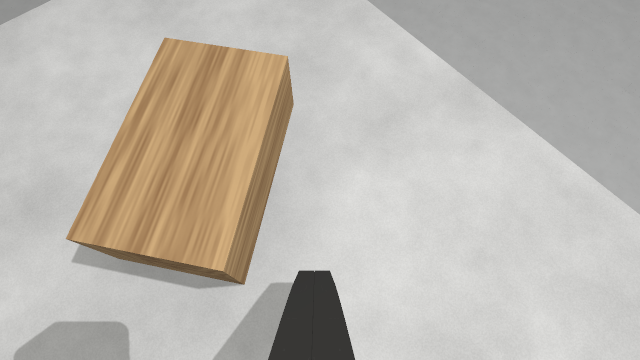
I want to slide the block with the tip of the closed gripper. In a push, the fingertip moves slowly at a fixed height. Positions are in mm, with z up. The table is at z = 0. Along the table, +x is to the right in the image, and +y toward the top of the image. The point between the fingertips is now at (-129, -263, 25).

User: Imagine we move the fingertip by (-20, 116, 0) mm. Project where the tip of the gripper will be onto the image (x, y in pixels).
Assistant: (278, 57)

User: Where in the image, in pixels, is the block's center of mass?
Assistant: (203, 157)

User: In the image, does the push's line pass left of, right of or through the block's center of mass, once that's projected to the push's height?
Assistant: Right of it

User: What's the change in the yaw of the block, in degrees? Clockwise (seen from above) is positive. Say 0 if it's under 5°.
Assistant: -12

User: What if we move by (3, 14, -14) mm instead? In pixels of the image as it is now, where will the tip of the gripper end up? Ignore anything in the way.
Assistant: (322, 249)
